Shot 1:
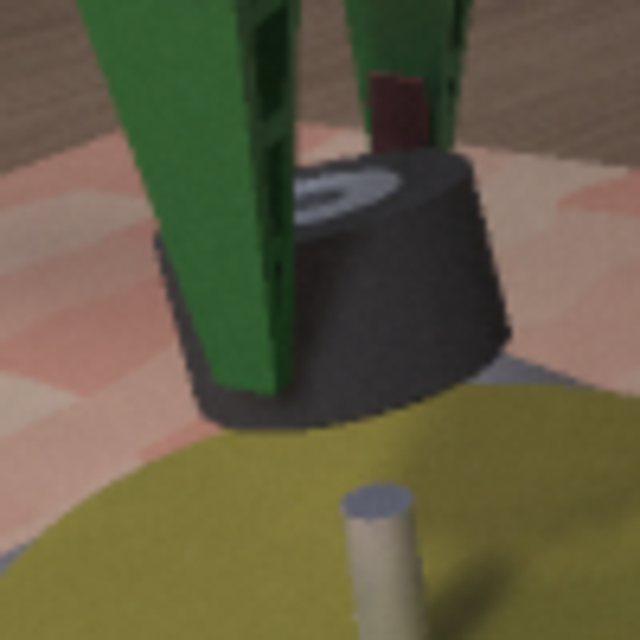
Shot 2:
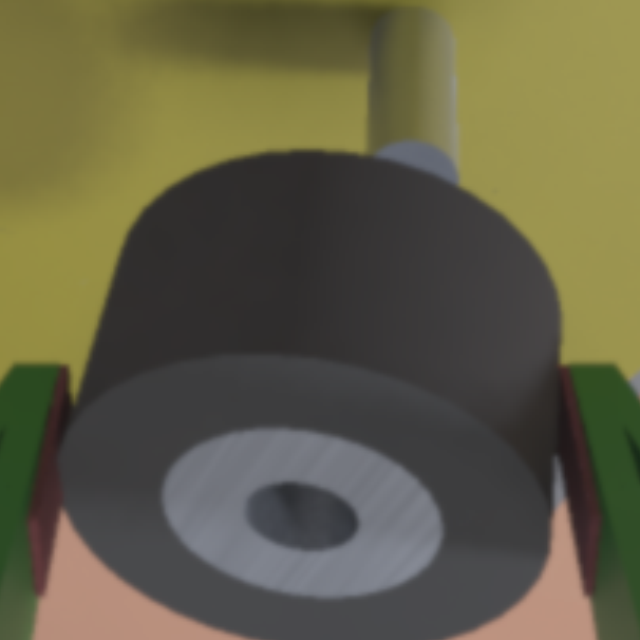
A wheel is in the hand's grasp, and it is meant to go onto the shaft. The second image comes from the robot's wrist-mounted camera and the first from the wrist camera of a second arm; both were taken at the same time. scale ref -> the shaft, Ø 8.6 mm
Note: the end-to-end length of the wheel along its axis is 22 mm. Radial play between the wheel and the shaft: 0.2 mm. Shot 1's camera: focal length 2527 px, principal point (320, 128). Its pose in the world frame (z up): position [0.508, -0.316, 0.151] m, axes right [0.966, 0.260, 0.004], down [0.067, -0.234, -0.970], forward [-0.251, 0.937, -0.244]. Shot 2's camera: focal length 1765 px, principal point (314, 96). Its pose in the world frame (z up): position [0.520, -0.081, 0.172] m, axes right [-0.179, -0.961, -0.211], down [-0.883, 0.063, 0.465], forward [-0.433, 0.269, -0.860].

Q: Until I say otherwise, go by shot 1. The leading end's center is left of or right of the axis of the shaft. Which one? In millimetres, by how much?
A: 0 mm
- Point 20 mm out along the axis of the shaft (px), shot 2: (410, 323)

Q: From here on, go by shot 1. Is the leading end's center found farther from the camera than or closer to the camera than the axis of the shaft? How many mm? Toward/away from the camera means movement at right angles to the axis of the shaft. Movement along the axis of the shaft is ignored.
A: Farther, 7 mm

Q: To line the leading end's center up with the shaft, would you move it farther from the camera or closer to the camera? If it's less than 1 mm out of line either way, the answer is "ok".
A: Closer
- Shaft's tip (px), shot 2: (411, 180)
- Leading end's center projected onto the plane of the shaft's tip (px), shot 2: (343, 211)
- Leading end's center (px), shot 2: (337, 305)
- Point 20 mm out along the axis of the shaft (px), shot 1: (354, 348)
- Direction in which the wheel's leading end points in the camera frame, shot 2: [0.14, -0.66, 0.73]

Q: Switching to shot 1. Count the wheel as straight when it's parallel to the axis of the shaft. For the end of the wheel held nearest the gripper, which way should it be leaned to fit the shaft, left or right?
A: right

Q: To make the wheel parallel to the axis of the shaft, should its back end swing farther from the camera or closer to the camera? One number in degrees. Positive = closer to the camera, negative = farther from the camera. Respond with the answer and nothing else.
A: 9
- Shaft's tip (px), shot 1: (376, 501)
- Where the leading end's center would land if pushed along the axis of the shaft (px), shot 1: (369, 472)
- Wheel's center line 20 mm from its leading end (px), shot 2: (304, 500)
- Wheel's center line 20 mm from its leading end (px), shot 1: (314, 212)
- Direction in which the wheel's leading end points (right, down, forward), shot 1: [0.24, 0.95, 0.20]
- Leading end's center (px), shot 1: (355, 372)

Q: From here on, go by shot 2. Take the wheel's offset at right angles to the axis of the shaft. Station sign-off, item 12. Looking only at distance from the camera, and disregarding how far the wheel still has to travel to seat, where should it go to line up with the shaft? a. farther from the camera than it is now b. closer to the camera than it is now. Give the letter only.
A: b
